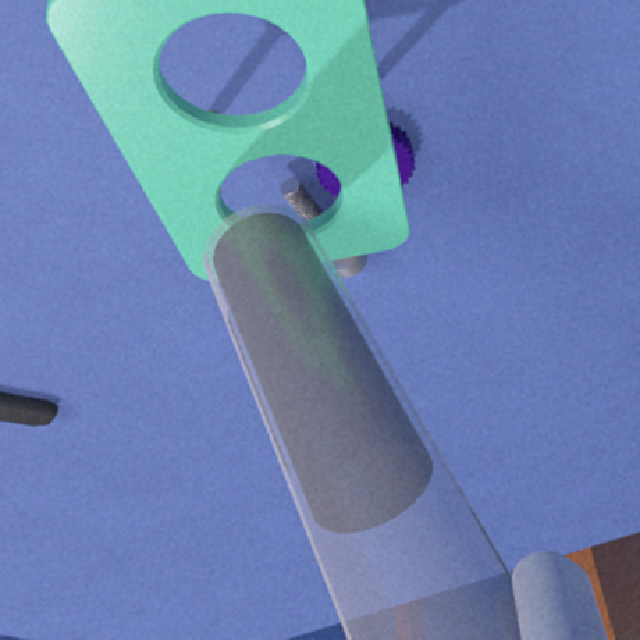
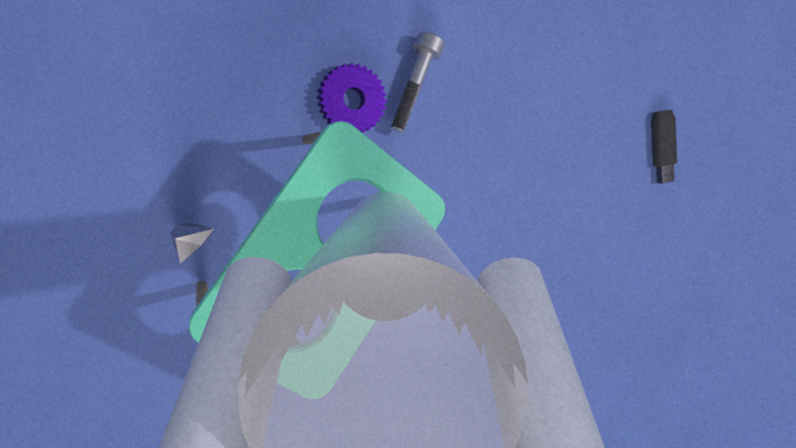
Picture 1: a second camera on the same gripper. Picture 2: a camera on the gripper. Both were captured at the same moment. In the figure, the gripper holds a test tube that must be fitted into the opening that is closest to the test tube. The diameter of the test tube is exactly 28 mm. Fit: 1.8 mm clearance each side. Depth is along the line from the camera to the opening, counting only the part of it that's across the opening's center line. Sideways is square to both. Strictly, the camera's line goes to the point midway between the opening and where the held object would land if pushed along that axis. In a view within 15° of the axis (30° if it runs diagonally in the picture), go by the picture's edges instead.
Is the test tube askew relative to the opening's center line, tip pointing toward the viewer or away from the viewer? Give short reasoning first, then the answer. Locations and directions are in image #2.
Tip at [385, 228]
50 mm back along its center line: [385, 249]
If it were straight, that would be at [446, 251]
The difference has a component of 52.9 px toward the viewer
At about 3.18 px/mm, that's 52.9 / 3.18 = 16.6 mm
Its back end leans asin(16.6 / 50) = 19° that way, so its tip points away from the viewer
Final answer: away

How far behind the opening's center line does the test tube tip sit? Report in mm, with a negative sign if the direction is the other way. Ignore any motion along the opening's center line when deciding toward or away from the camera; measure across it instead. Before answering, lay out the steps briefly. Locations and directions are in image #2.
Image #2: tip at [385, 228], opening at [357, 220]
Image #1: tip at [259, 249], opening at [282, 201]
Let g be the gap along the axis, d the offset away from image #2's camera, and s the offset downward in image #2
s ≈ -1.1 mm
In image #2 it looks 11.0 mm out along the axis: 0.32 g + 0.95 d + 0.01 s = 11.0
In image #1 it looks 11.6 mm out along the axis: 0.75 g + 0.29 d - 0.6 s = 11.6
Solving: g = 11.6 mm, d = 7.7 mm
Final answer: 7.7
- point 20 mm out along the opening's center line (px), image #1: [286, 263]
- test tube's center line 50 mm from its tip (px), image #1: [324, 385]
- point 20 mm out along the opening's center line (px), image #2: [373, 227]
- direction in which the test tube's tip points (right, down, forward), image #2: [-0.04, -0.09, 1.00]
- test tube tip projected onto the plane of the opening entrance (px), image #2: [375, 224]
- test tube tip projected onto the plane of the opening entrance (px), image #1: [257, 213]

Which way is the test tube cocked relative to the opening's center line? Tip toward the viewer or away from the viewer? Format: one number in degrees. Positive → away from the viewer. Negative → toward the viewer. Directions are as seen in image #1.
15

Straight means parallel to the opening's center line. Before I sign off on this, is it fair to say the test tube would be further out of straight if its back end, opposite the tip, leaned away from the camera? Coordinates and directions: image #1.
No
